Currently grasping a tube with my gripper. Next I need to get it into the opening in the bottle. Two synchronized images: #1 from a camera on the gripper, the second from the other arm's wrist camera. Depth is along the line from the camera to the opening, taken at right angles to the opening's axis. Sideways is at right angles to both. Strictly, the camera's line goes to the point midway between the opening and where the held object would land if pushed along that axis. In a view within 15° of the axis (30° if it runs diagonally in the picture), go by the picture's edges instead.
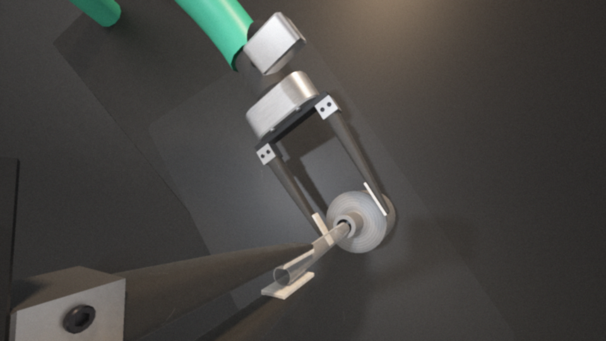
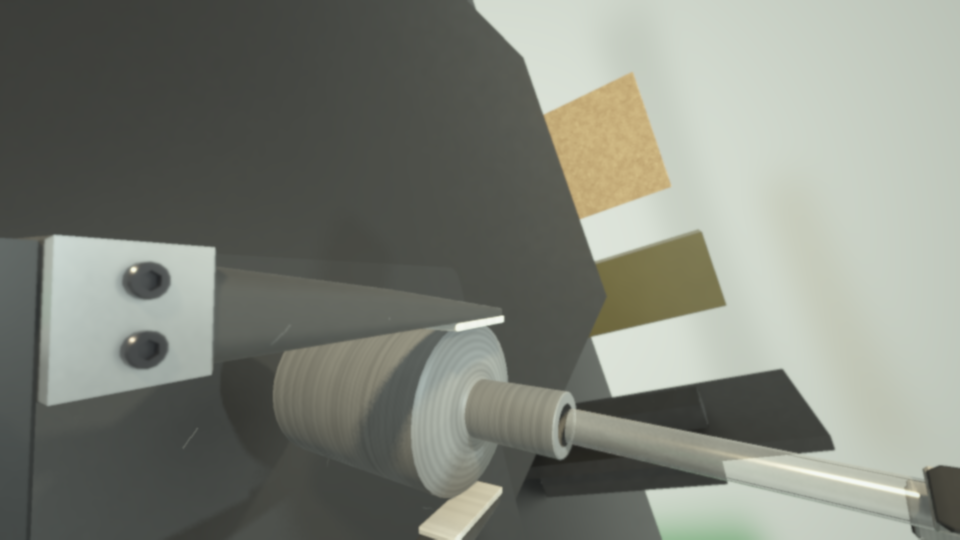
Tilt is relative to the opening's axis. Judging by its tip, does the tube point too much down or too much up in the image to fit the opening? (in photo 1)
up

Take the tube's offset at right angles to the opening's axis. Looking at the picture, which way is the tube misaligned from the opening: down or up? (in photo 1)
Down
